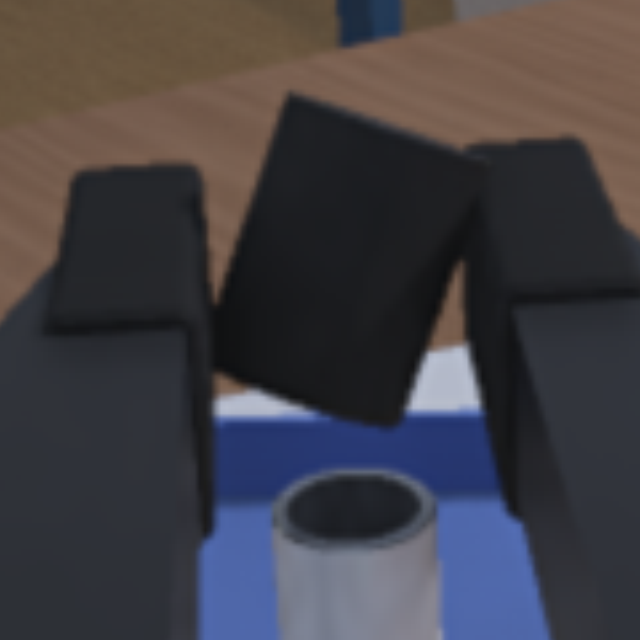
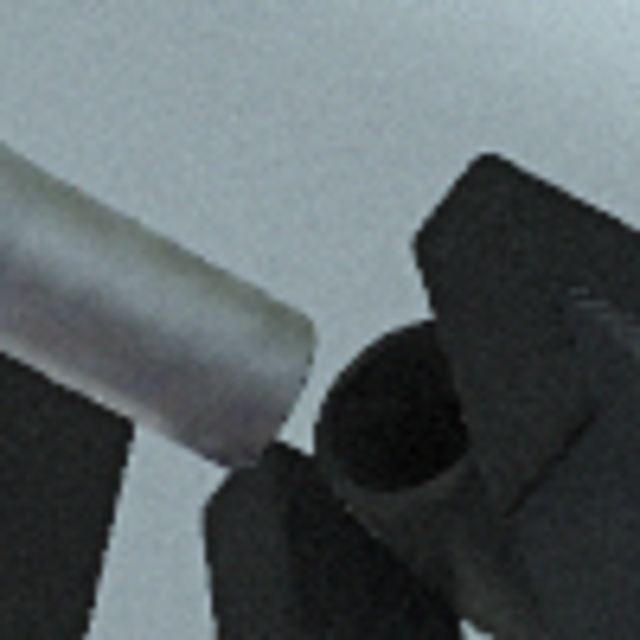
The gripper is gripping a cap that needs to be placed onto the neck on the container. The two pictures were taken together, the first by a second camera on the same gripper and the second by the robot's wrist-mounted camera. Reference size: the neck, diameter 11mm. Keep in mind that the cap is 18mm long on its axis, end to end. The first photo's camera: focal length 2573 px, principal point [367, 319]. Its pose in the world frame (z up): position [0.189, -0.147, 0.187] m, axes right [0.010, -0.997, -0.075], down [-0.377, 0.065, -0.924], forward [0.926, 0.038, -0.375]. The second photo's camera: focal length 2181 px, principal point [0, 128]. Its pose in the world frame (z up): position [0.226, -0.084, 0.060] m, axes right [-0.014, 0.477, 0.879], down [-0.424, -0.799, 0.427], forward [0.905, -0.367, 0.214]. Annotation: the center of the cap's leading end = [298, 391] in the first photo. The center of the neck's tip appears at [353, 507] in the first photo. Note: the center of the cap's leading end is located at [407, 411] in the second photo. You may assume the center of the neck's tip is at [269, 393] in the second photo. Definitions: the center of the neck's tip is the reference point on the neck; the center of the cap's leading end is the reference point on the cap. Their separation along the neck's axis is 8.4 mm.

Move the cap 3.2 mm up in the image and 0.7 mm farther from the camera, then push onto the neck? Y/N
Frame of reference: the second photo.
No. That move goes the wrong way. Tilt the cap's back end 12° up in the image and 26° closer to the camera, pivoting on its leading end. Shift the cap 3.2 mm down in the image and 0.7 mm farther from the camera. Then push it straight on.
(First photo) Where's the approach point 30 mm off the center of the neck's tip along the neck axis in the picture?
[330, 81]
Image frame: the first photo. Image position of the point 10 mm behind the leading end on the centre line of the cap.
[349, 246]
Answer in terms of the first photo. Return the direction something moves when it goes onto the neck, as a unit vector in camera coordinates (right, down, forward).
[0.04, 0.90, 0.43]
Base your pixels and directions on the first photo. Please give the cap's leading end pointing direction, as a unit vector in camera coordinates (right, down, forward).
[-0.33, 0.94, 0.11]
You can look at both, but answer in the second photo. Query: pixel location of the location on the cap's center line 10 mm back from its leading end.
[480, 488]
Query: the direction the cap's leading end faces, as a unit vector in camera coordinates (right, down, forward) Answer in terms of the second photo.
[-0.59, -0.58, -0.57]
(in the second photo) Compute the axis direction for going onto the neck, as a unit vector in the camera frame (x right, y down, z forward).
[-0.86, -0.48, -0.17]
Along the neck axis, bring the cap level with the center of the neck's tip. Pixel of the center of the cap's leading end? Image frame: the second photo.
[296, 350]
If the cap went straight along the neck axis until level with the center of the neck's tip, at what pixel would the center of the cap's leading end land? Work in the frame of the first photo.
[306, 504]
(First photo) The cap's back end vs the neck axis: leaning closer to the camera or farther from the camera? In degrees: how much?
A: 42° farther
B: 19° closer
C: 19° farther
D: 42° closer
C
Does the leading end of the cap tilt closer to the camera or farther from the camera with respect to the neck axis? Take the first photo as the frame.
Closer
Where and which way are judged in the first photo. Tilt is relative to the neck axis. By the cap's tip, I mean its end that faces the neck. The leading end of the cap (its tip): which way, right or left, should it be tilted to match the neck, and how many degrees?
Right, 22°
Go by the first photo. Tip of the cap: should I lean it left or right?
Right.
